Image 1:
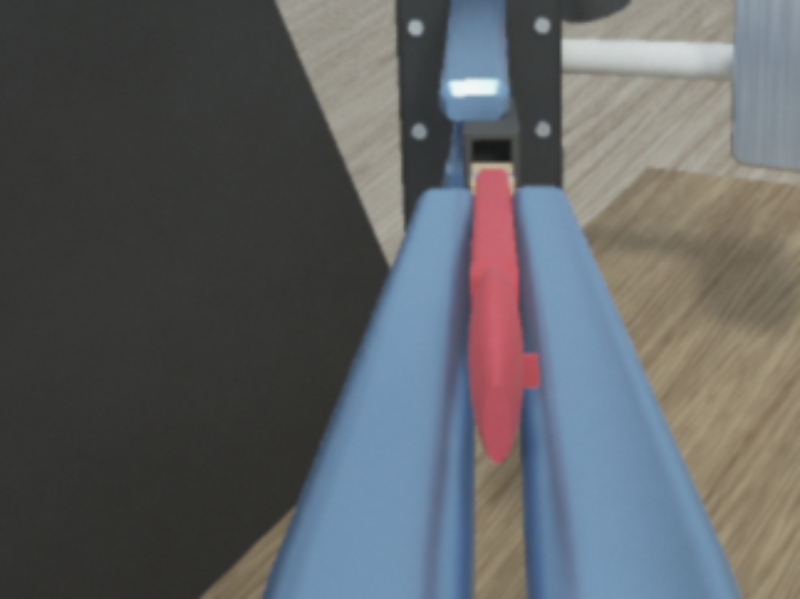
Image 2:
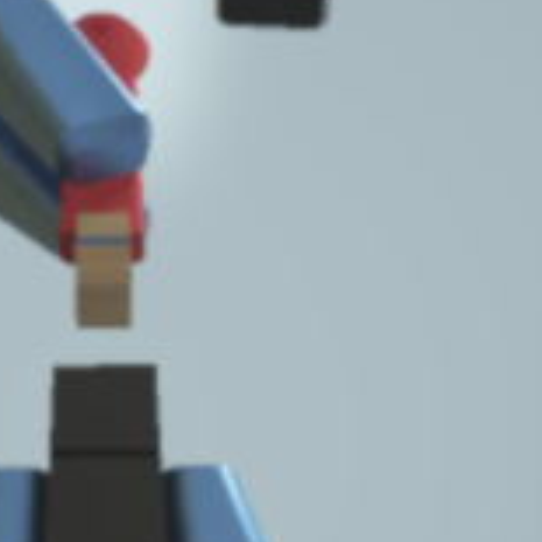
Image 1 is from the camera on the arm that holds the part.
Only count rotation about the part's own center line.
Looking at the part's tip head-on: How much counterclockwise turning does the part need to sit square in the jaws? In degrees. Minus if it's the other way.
0.0
